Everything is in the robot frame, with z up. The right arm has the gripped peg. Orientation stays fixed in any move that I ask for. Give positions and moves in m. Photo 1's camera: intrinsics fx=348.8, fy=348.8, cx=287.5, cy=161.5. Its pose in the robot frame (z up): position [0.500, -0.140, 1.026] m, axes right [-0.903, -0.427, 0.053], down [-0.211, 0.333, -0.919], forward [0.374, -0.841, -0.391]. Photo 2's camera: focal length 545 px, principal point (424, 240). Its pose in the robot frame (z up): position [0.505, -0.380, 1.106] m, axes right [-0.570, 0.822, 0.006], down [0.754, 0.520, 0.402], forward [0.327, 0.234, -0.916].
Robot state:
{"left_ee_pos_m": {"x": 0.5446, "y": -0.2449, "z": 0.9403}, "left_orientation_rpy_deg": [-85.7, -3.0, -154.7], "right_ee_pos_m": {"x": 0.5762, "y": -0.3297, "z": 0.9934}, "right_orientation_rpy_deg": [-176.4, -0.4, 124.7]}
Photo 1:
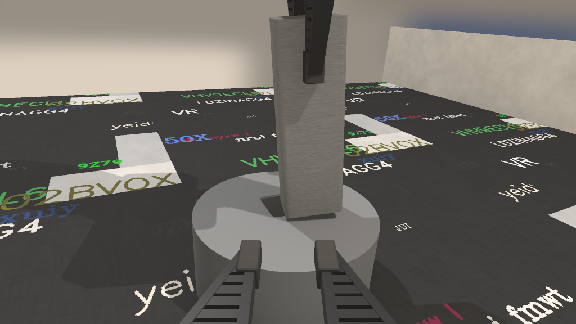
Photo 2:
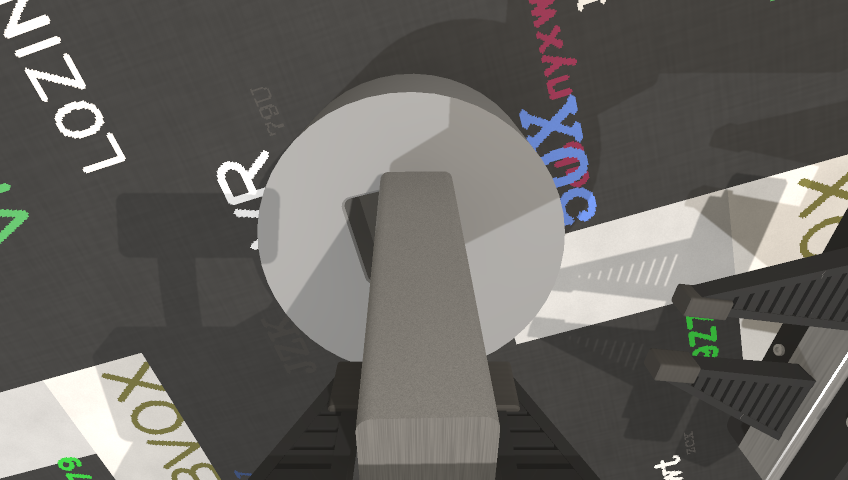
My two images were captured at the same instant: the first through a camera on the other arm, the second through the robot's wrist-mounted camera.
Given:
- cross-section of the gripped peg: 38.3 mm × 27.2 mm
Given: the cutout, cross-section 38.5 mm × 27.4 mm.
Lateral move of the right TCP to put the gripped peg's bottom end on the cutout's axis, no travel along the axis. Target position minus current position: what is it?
{"x": 0.0151, "y": -0.0036, "z": 0.0000}
